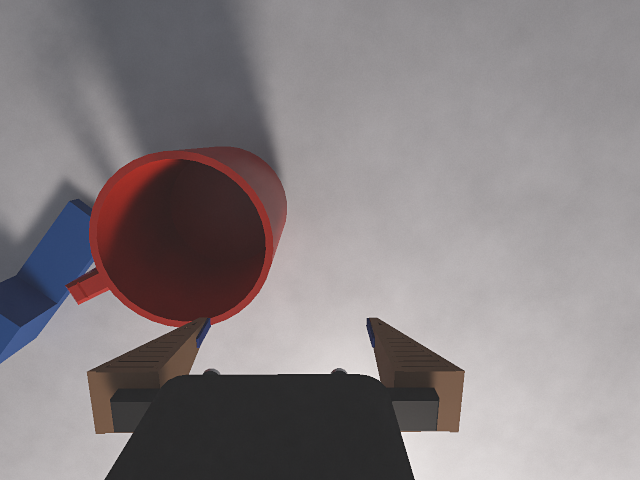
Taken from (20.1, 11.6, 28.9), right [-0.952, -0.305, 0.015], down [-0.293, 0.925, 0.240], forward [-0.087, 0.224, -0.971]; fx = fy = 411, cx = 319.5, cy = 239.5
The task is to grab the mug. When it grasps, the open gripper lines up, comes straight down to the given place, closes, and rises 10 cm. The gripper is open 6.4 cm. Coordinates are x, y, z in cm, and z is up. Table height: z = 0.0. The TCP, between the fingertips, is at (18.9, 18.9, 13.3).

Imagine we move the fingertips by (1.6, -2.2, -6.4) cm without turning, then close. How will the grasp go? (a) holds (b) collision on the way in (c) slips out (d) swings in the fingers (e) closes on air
a

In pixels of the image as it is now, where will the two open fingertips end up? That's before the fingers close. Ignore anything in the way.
(219, 228) and (336, 228)

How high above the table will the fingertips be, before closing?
6.9 cm

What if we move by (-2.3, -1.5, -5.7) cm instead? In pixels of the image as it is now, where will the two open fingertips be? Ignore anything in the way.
(285, 263) and (402, 263)

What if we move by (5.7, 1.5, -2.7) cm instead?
(98, 292) and (235, 292)

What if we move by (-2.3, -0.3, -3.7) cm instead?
(275, 297) and (402, 297)

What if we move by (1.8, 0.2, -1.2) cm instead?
(175, 301) and (322, 301)

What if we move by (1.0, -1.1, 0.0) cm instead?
(193, 291) and (352, 291)

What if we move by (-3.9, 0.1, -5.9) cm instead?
(303, 296) and (417, 296)

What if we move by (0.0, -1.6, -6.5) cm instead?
(246, 245) and (361, 245)

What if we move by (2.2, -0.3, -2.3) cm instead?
(176, 280) and (316, 280)
